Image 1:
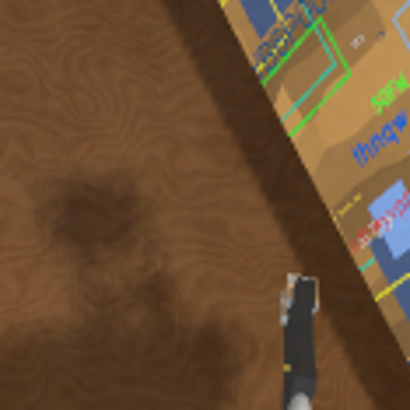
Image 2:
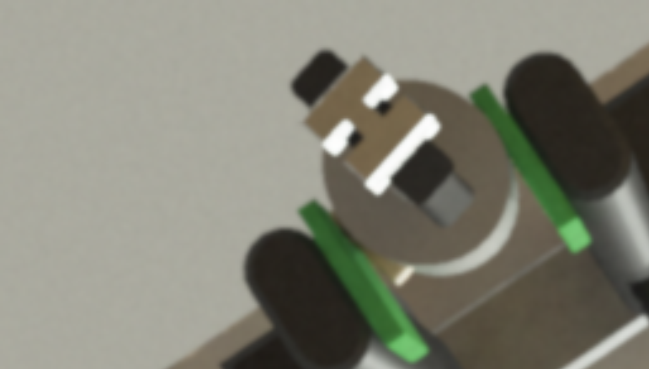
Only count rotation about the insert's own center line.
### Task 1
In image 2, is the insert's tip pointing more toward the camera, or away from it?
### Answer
Toward
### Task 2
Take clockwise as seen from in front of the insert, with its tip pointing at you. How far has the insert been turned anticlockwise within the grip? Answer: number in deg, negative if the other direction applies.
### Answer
14
